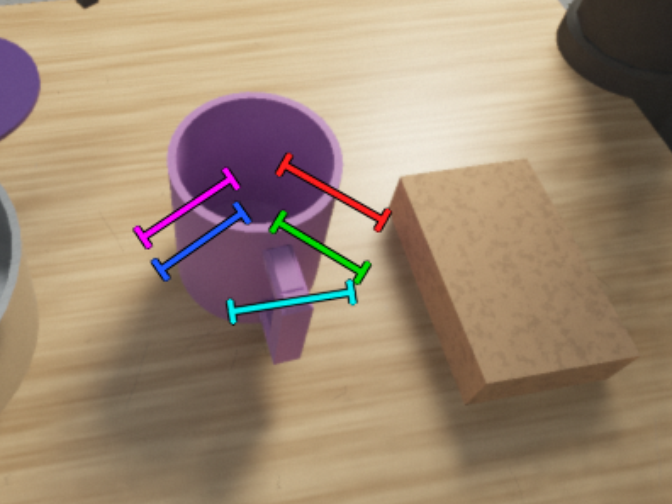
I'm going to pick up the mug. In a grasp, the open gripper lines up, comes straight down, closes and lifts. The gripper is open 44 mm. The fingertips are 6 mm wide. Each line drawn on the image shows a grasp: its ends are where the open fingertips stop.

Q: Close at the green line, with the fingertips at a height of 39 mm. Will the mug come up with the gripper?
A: Yes
